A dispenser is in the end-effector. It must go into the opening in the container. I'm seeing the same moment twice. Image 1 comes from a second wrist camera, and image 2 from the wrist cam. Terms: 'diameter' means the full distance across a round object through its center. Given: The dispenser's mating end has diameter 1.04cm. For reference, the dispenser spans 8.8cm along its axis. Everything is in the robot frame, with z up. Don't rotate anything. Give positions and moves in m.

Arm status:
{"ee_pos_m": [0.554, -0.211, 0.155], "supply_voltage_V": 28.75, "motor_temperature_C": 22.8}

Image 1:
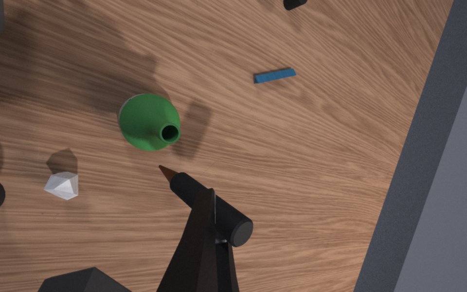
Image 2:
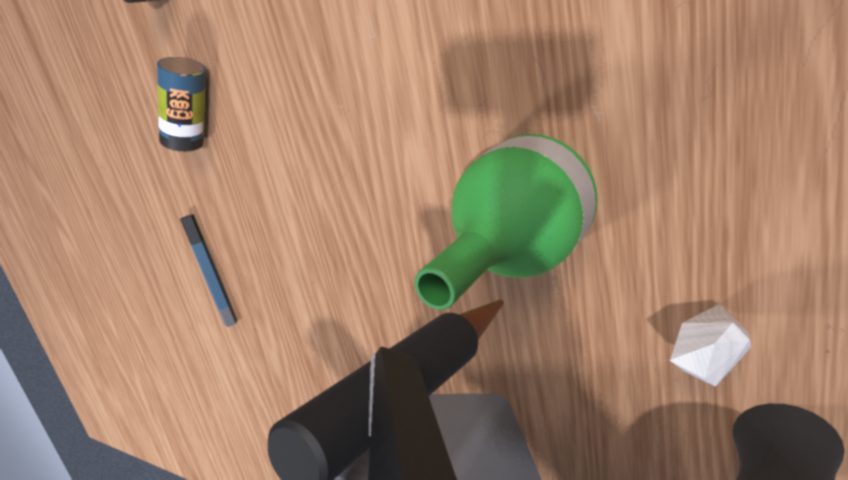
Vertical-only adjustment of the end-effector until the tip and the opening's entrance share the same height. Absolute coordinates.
[0.554, -0.211, 0.153]
